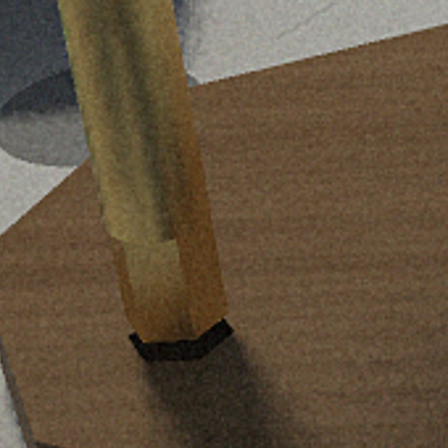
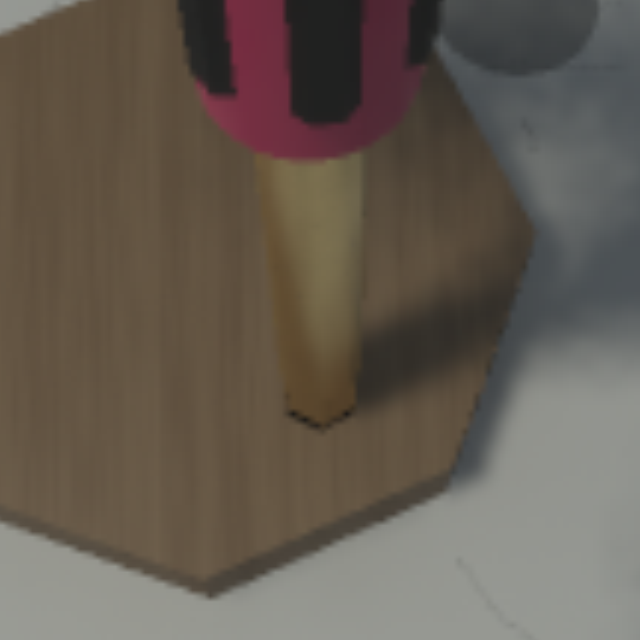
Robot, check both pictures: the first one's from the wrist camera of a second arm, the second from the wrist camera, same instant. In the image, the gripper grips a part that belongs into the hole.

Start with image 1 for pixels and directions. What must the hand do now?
It's lined up and straight, so push it straight in.
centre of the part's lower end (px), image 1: (178, 320)
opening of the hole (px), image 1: (180, 334)
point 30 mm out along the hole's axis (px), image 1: (115, 4)
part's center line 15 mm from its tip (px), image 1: (146, 160)
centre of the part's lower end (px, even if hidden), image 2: (320, 389)
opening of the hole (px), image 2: (320, 393)
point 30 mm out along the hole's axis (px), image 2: (317, 301)
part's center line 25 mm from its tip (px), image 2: (317, 313)
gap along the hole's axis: 1.3 mm
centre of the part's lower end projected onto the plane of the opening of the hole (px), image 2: (320, 393)
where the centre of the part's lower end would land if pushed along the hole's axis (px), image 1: (180, 334)
